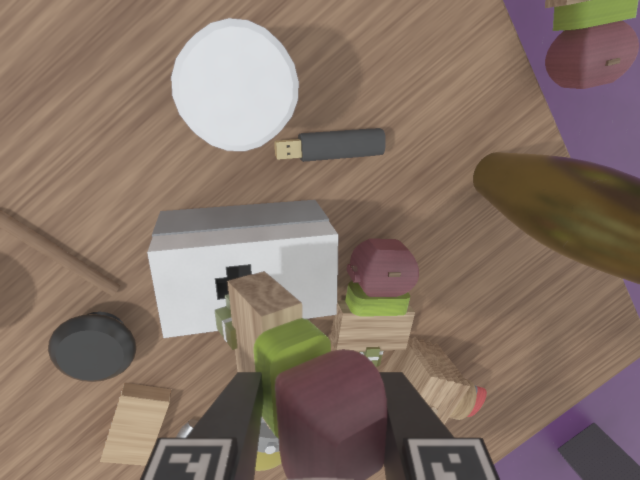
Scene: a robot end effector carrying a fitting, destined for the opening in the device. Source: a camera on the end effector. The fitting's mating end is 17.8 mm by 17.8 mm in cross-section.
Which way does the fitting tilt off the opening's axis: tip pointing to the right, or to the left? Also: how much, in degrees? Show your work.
Tip at (236, 311)
50 mm back along its center line: (300, 385)
If it were straight, that would be at (244, 405)
The difference has a component of 58.4 px to the right
At about 3.43 px/mm, that's 58.4 / 3.43 = 17.0 mm
Its back end leans asin(17.0 / 50) = 20° that way, so its tip points to the left
Final answer: 20° left
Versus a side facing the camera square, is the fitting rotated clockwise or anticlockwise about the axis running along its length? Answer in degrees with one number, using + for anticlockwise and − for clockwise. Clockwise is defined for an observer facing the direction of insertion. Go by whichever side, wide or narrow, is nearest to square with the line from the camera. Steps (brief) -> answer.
Across its tip, its midline runs from (215, 318) to (255, 305)
Square to the camera, that would run from (219, 325) to (252, 297)
So it's rolled about 28° clockwise
Final answer: -28
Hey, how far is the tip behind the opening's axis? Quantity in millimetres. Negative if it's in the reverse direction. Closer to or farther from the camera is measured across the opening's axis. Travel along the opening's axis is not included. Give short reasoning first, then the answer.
Tip at (236, 311), opening at (240, 286)
Gap along the axis ≈ 13.7 mm
Pushed straight in, it lands at (234, 293)
Its miss has a component of 6.6 px away from the viewer
Scale that way ≈ 2.05 px/mm
Offset = 6.6 / 2.05 = 3.2 mm
Final answer: 3.2
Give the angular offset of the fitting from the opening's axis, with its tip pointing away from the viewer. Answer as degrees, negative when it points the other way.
1
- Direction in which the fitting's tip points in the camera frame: [-0.55, -0.32, 0.78]
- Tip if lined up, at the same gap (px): (242, 303)
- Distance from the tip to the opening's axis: 4.1 mm
